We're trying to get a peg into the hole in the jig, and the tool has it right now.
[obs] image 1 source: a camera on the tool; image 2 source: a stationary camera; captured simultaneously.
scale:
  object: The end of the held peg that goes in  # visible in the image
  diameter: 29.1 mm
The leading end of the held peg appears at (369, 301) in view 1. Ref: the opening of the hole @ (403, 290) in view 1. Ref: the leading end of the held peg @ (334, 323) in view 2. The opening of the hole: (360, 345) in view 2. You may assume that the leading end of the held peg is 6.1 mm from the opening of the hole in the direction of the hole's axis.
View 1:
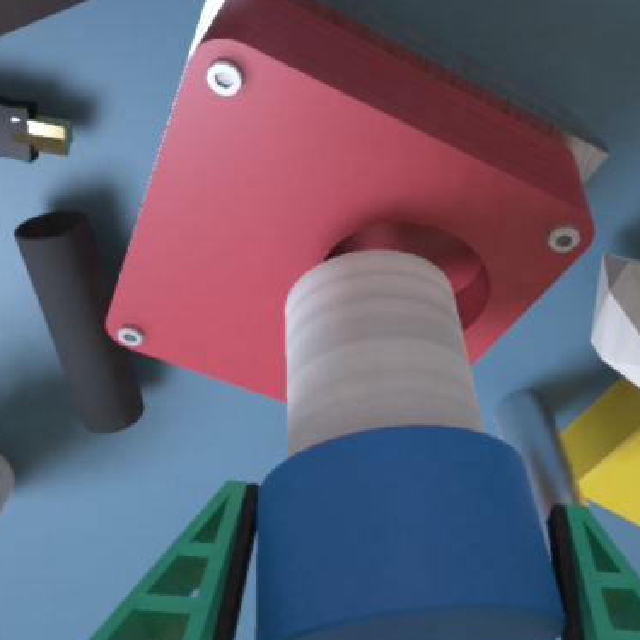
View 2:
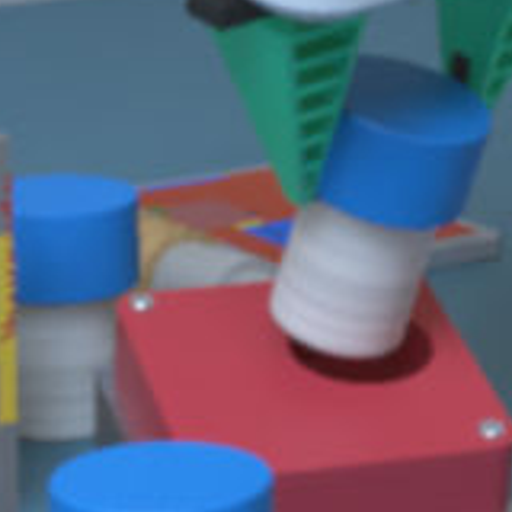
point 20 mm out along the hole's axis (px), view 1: (398, 375)
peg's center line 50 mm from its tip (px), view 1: (406, 607)
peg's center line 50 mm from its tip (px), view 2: (398, 118)
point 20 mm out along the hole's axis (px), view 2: (367, 263)
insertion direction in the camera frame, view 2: [-0.11, 0.91, 0.39]
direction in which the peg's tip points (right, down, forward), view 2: [-0.30, 0.90, 0.33]
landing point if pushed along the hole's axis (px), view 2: (332, 348)
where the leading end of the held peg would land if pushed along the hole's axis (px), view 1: (371, 278)
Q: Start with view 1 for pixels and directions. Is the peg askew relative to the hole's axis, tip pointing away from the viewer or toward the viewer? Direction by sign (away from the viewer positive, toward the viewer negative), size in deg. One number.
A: -6
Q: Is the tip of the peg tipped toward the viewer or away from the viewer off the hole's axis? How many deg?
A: toward, 6°
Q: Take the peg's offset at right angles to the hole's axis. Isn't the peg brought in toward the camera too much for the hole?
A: Yes
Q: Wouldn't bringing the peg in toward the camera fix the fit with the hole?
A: No
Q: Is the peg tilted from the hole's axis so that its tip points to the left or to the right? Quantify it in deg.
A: left, 10°
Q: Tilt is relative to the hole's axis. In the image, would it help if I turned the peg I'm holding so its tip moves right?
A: Yes
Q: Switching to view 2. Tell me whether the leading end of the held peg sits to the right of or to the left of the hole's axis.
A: left
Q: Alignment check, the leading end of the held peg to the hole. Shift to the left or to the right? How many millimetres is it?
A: right, 6 mm
